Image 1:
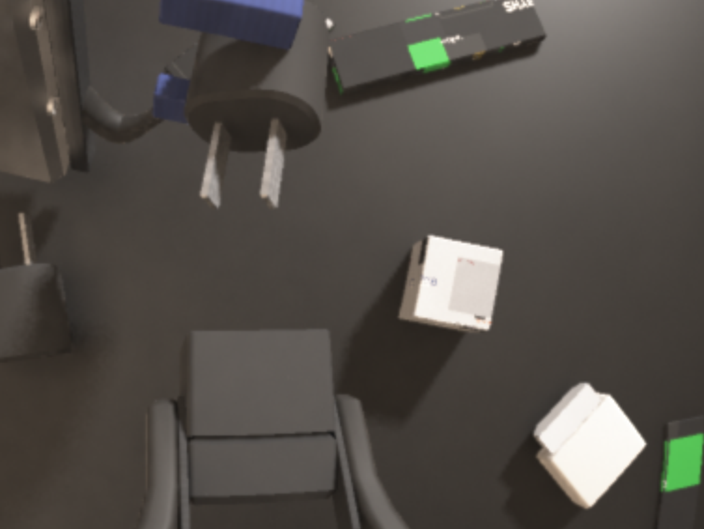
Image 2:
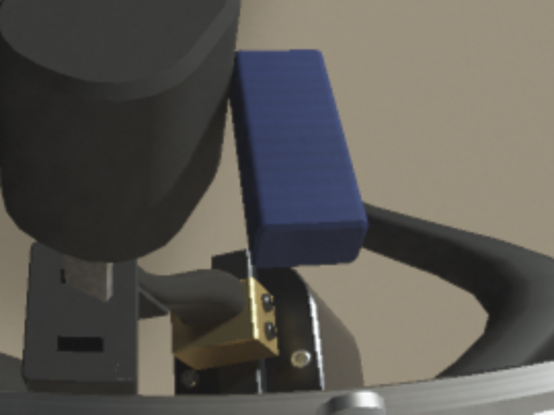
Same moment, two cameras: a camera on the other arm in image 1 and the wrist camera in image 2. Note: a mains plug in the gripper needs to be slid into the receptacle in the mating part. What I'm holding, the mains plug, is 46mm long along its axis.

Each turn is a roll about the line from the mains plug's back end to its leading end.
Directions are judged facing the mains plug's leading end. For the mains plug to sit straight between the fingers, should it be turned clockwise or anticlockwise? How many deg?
clockwise, 28°
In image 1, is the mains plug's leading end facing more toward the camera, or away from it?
toward
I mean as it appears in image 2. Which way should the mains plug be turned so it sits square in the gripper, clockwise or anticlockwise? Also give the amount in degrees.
anticlockwise, 28°
